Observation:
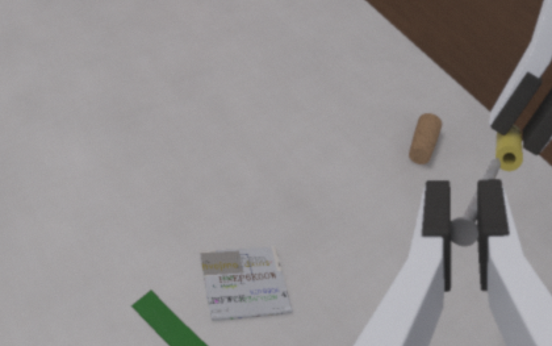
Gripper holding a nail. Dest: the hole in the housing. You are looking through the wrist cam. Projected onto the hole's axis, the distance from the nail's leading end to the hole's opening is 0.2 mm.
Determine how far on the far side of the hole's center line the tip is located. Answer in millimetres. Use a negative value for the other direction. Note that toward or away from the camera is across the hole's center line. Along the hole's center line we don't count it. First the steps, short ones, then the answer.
Tip at [498, 158], hole at [509, 158]
Gap along the axis ≈ 0.2 mm
Pushed straight in, it lands at [498, 158]
Its miss has a component of 0.4 px toward the camera
Scale that way ≈ 3.01 px/mm
Offset = 0.4 / 3.01 = 0.1 mm
Final answer: -0.1
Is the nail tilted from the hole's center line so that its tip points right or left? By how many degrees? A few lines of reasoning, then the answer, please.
Tip at [498, 158]
30 mm back along its center line: [478, 200]
If it were straight, that would be at [496, 200]
The difference has a component of 18.6 px left
At about 3.87 px/mm, that's 18.6 / 3.87 = 4.8 mm
Its rear end leans asin(4.8 / 30) = 9° that way, so its tip points right
Final answer: right, 9 degrees
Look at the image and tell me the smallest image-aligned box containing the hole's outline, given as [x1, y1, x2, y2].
[502, 152, 515, 164]
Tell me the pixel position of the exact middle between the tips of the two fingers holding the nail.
[463, 208]
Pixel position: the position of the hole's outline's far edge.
[509, 164]
